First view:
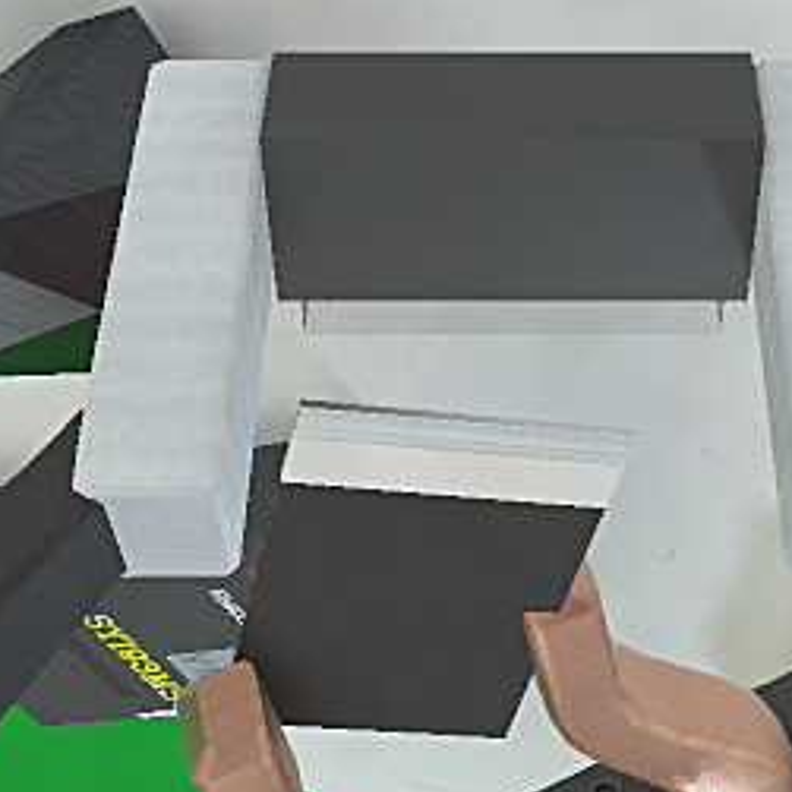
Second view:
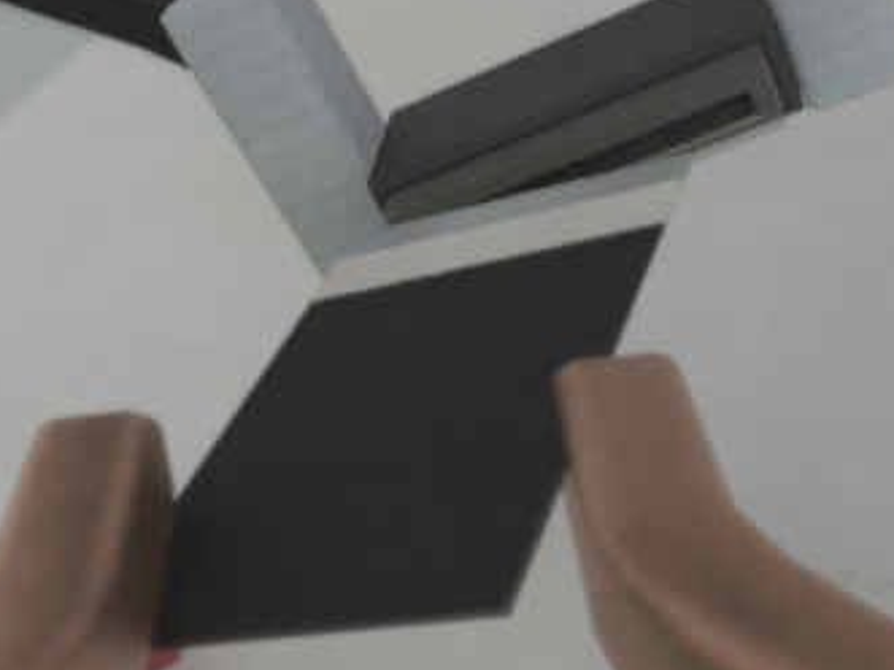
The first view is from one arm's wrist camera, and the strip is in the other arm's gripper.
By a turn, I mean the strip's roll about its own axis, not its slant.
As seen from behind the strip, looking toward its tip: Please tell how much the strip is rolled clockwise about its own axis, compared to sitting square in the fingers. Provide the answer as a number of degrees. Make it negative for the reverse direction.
-18
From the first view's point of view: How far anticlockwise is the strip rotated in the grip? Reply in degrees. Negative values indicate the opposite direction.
-18
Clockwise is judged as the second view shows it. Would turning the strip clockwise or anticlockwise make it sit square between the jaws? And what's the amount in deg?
18° clockwise
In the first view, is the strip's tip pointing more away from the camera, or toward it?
toward
